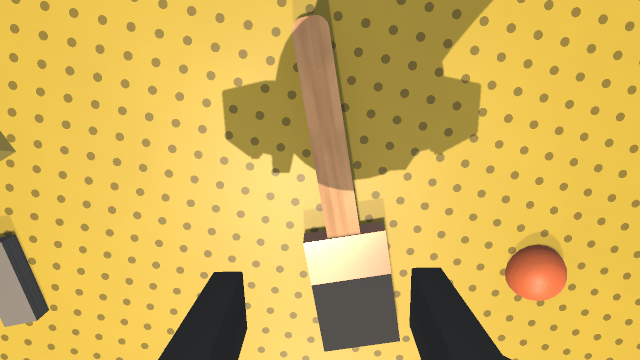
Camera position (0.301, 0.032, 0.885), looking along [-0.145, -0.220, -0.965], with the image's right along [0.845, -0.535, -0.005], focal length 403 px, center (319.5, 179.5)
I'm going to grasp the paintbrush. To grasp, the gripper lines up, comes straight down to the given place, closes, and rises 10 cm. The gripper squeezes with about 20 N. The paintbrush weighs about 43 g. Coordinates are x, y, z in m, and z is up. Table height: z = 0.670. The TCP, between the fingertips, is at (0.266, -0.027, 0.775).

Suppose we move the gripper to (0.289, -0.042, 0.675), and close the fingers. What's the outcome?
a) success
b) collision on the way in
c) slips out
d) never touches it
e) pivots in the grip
b

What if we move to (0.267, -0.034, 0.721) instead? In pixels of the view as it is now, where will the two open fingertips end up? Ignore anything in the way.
(278, 244) and (394, 242)

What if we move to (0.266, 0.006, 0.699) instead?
(234, 160) and (342, 157)

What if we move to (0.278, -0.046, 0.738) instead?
(313, 271) and (440, 268)
